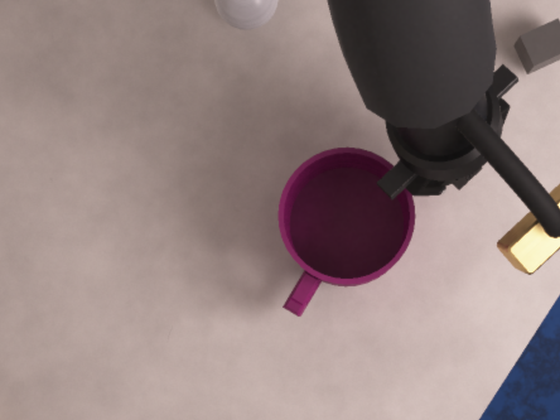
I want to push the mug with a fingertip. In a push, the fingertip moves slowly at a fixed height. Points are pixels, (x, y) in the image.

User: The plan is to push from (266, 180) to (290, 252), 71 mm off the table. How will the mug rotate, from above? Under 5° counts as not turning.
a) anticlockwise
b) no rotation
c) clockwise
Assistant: a
